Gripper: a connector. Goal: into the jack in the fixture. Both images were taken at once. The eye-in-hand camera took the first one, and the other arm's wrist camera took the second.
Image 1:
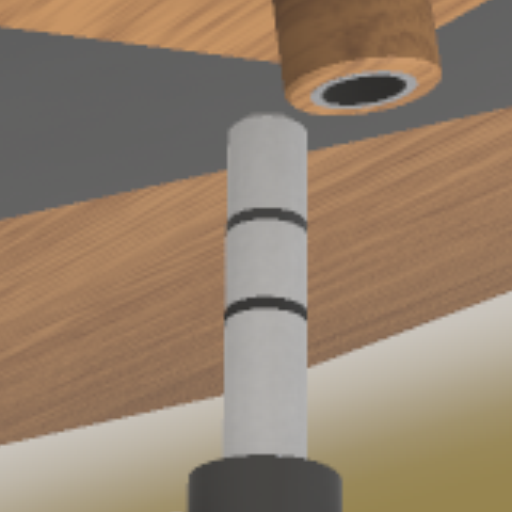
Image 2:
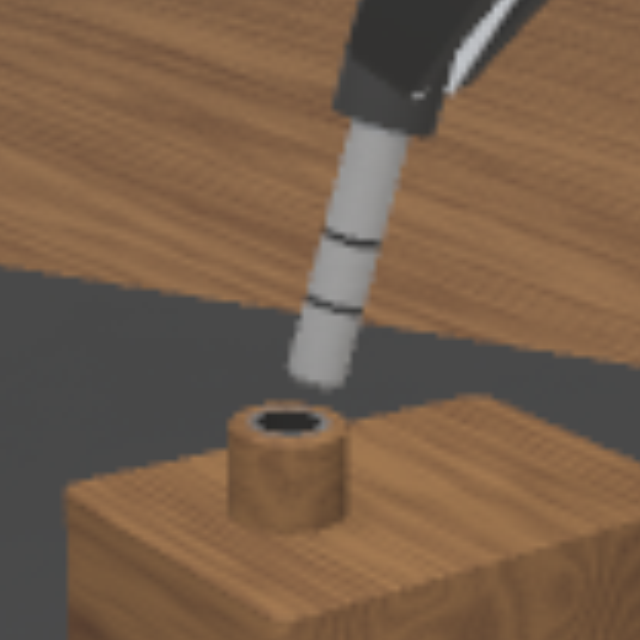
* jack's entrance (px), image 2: x=289, y=421
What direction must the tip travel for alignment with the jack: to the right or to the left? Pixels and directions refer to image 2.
left
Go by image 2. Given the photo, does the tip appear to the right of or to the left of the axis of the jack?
right
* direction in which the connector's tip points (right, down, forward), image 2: [-0.29, 0.93, 0.22]
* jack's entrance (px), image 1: x=363, y=90
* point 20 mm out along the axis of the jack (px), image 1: x=397, y=331
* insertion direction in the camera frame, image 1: [-0.12, -0.97, 0.22]
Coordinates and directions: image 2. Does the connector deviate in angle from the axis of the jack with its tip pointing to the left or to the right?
left
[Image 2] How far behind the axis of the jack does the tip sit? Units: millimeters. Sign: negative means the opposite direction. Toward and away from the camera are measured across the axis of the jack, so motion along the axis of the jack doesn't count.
7.6
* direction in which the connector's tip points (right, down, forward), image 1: [0.02, -0.92, 0.40]
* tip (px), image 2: x=313, y=382
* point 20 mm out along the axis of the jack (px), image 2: x=293, y=241
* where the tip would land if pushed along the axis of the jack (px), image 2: x=313, y=399
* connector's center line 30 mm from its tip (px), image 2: x=382, y=121
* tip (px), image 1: x=267, y=124
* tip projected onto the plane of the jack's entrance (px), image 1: x=264, y=102
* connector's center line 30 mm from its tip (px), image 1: x=264, y=480
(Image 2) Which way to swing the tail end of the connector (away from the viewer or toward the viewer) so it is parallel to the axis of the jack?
toward
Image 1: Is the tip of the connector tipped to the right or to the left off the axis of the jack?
right
